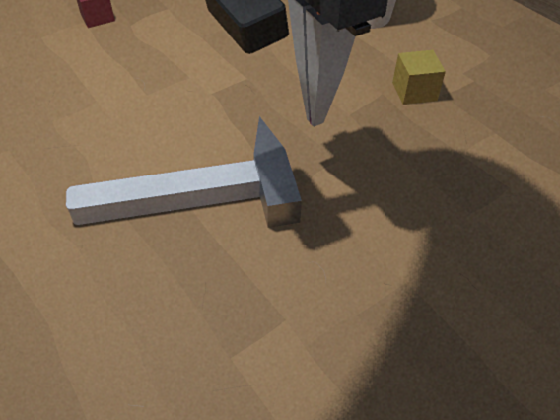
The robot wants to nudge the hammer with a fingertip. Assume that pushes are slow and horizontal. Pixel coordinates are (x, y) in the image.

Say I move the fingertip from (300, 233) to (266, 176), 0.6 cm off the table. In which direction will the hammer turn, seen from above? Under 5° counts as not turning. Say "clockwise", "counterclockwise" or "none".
counterclockwise
